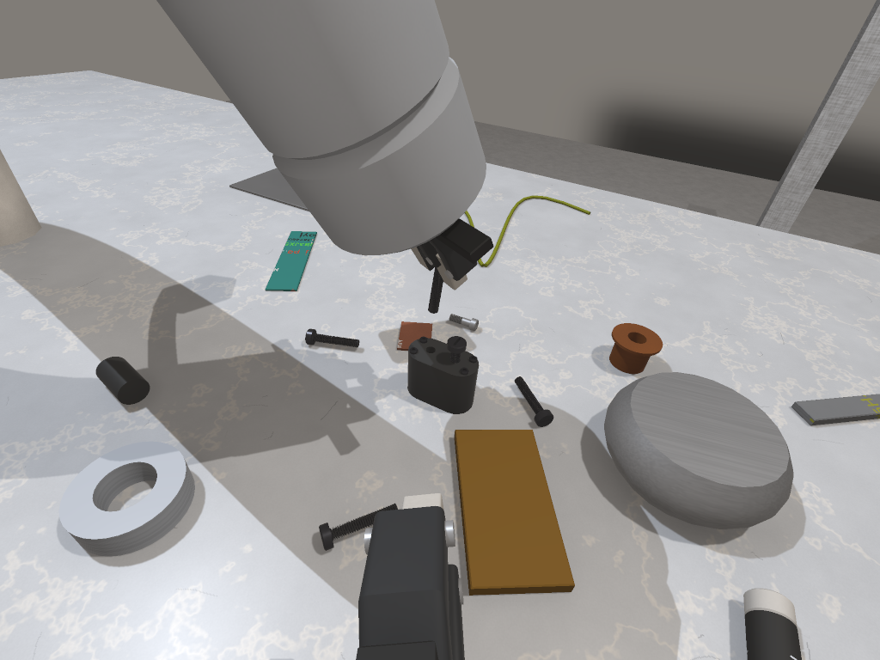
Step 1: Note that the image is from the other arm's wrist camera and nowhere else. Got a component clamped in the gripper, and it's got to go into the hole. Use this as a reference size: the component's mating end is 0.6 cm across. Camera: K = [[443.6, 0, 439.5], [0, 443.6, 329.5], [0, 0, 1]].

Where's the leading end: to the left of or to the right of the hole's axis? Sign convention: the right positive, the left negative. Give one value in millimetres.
0

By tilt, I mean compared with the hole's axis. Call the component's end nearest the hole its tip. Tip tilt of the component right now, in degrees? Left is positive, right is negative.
+5°

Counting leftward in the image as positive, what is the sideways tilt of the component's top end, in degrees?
-5°

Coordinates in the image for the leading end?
x=433, y=310

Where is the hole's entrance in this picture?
x=430, y=349

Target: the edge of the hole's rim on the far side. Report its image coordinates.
x=430, y=346

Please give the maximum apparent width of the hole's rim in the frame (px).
10 px

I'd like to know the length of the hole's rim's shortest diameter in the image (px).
7 px

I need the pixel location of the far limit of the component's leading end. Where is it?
x=433, y=307

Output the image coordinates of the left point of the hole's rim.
x=425, y=349

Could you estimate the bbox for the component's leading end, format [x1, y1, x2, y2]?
[428, 307, 438, 313]

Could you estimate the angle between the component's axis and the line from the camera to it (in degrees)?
55 degrees

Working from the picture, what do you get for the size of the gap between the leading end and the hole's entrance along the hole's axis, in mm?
30 mm

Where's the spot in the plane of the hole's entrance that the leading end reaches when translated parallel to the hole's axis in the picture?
x=430, y=350
